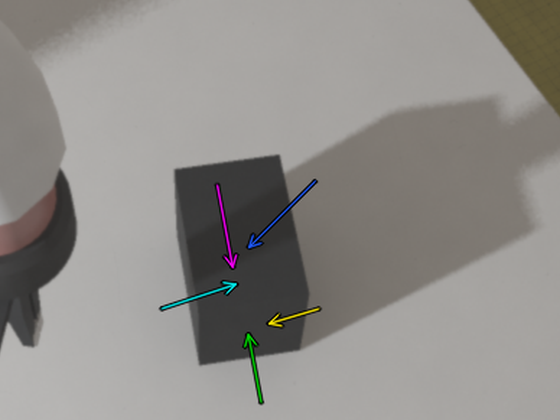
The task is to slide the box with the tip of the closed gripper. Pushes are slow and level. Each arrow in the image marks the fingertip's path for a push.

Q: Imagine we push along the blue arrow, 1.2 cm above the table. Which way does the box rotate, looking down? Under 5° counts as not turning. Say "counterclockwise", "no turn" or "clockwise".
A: counterclockwise
